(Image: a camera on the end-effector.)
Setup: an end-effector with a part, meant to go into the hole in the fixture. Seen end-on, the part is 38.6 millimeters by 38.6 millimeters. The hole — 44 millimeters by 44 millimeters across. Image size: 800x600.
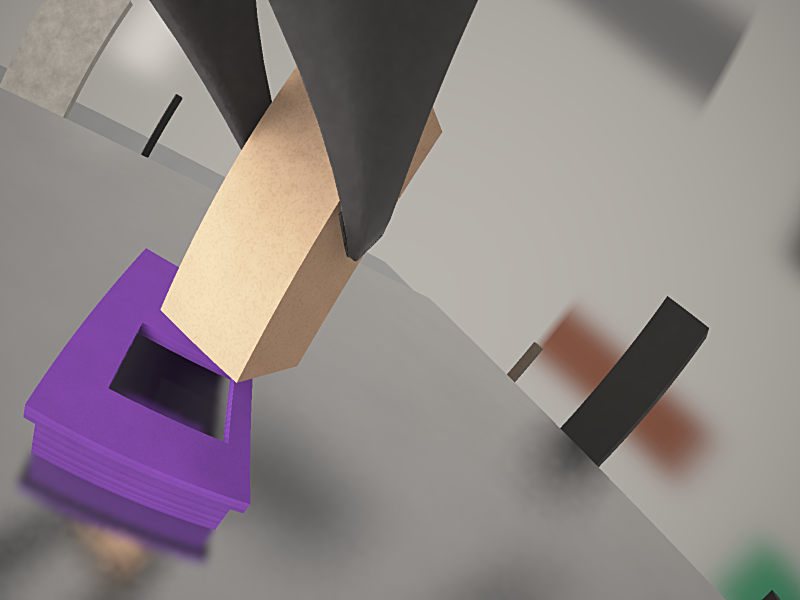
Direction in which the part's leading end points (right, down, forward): [-0.53, 0.84, 0.12]
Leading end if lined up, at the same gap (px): (205, 330)
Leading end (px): (231, 340)
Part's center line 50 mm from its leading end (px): (300, 213)
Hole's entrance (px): (179, 378)
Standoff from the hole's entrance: 23.5 mm

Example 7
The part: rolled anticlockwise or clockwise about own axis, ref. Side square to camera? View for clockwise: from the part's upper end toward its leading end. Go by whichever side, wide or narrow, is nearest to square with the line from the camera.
Clockwise

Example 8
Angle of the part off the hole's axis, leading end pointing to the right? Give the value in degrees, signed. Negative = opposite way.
3

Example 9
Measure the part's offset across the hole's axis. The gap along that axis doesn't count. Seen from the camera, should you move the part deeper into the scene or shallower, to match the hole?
Shallower

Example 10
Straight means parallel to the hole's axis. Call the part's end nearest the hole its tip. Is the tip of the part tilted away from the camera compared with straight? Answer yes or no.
no
